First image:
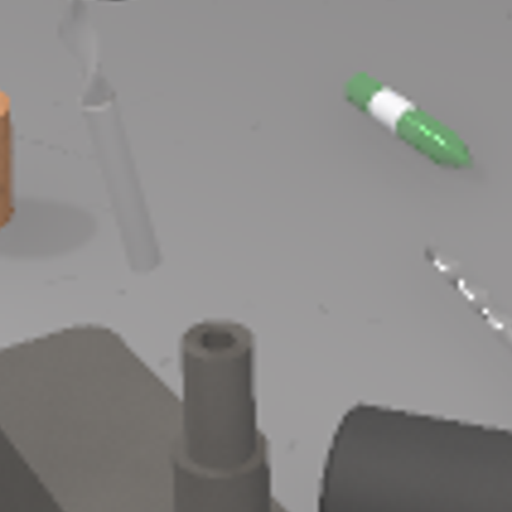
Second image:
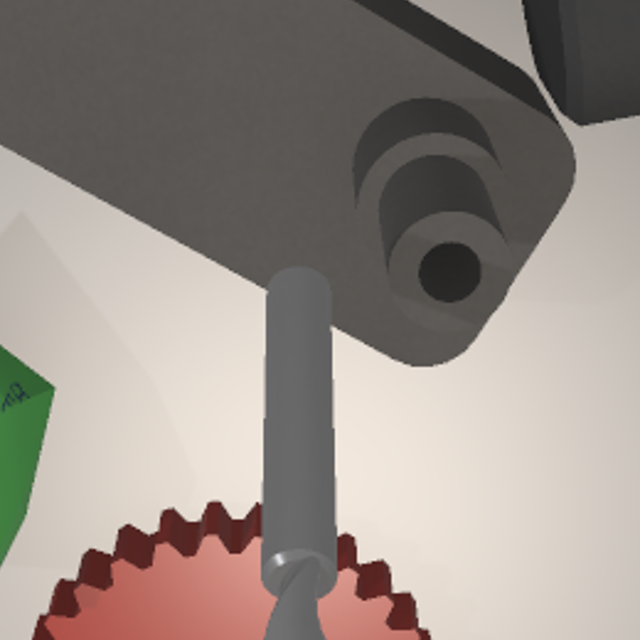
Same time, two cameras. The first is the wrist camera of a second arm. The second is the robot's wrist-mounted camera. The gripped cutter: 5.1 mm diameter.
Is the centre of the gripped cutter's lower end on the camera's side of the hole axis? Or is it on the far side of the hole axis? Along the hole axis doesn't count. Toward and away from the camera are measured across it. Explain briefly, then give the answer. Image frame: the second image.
The second image: leading end at [298, 289], hole at [450, 272]
The first image: leading end at [145, 263], hole at [217, 339]
Let g be the gap along the axis, d the offset away from the second image's camera, and s the offset to the right in the second image
s ≈ -12.4 mm
In the second image it looks -1.9 mm out along the axis: 0.32 g + 0.94 d + 0.13 s = -1.9
In the first image it looks 11.4 mm out along the axis: 0.84 g - 0.5 d - 0.21 s = 11.4
Solving: g = 8.6 mm, d = -3.2 mm
Final answer: camera's side

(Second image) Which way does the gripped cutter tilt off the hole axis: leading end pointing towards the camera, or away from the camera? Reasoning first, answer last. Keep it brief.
If it were straight, the gripped cutter would be seen about 18° from end-on
It's seen about 36° from end-on
Its tail end leans 36 - 18 = 18° away from the camera, so its leading end points towards the camera
Final answer: towards

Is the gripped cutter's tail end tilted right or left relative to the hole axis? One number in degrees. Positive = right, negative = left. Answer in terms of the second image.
-2
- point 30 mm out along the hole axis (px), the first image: [212, 152]
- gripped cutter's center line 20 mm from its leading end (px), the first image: [116, 162]
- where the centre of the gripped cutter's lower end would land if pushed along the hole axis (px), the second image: [298, 256]
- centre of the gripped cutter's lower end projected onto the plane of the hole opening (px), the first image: [148, 313]
